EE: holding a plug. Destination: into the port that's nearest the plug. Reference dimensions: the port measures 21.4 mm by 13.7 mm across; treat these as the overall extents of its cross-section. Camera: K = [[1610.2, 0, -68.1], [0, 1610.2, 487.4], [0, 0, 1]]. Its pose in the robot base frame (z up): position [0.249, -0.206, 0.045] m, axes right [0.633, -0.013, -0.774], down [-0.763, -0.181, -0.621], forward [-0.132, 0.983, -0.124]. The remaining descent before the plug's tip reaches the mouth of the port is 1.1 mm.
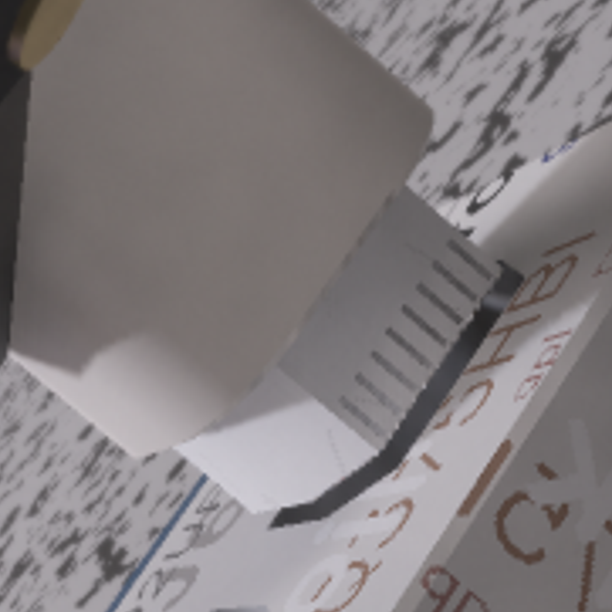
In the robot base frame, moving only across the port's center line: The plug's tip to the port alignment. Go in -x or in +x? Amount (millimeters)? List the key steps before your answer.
Move down in the image ≈ -0.2 mm, along [-1.00, 0.10, 0.00]
Move away from the camera ≈ -0.2 mm, along [0.10, 1.00, 0.00]
x: -0.2 × -1.0 + -0.2 × 0.1 = 0.2 mm
=> +x, 0.2 mm
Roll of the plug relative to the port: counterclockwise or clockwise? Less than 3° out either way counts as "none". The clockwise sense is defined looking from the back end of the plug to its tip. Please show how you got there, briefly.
Across its tip, its midline runs from (302, 506) to (470, 259)
Matched to the port, that would run from (302, 506) to (470, 259)
So it's rolled about 0°
=> none
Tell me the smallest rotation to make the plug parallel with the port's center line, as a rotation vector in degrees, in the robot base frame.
[0, 0, 0]
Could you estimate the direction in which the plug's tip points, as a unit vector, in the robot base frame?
[0.00, 0.00, -1.00]
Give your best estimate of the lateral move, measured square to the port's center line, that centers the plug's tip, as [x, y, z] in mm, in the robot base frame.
[0.1, -0.2, 0.0]
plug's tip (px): (388, 379)
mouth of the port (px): (403, 389)
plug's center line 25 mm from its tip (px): (89, 125)
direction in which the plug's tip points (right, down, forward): [0.77, 0.62, 0.12]
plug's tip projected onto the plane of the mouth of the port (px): (401, 391)
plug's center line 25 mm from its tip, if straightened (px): (89, 125)
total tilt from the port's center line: 0°
